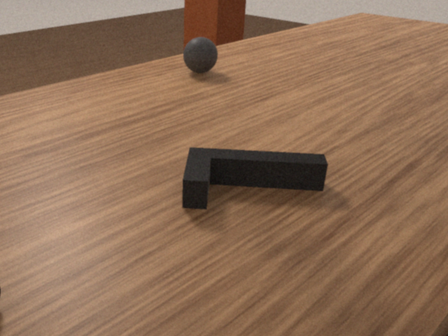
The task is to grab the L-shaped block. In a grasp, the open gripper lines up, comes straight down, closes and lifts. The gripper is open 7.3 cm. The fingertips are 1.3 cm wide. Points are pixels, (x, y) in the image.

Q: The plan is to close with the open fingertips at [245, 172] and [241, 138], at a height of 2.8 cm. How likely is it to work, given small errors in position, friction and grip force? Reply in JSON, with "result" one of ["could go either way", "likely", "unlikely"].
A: {"result": "could go either way"}
